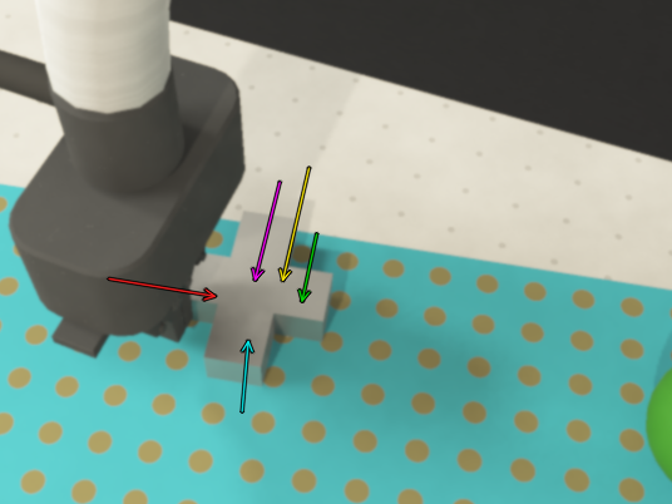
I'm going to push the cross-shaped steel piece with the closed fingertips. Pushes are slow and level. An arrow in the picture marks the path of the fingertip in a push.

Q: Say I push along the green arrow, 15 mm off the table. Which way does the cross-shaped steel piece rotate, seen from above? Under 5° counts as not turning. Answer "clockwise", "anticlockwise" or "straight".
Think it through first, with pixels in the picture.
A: The push goes from (316, 233) to (302, 300).
In the picture, it goes mostly down.
The center of mass is at (252, 295). Projected to the push's height, it's at (252, 290).
The push's line passes right of the center of mass.
Pushing down, right of the center of mass, turns it clockwise.
Answer: clockwise
